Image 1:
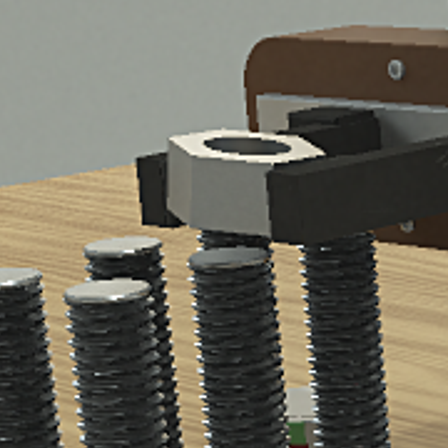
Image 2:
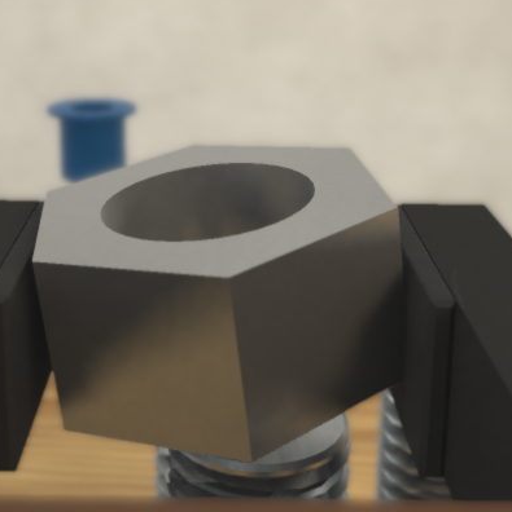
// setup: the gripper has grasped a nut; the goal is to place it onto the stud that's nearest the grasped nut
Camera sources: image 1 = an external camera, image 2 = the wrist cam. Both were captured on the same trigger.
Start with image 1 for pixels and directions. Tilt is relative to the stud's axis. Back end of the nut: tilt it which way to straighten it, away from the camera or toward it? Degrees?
Away from the camera, 4°
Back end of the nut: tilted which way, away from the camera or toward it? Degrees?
Toward the camera, 4°
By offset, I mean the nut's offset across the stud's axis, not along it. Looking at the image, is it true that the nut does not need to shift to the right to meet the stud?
Yes
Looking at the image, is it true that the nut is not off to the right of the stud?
No
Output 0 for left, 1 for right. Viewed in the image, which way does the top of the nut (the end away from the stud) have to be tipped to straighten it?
0
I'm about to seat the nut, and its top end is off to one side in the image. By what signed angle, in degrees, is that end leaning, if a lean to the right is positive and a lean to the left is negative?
7°
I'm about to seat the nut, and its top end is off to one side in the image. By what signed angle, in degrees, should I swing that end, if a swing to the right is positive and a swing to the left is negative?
-7°
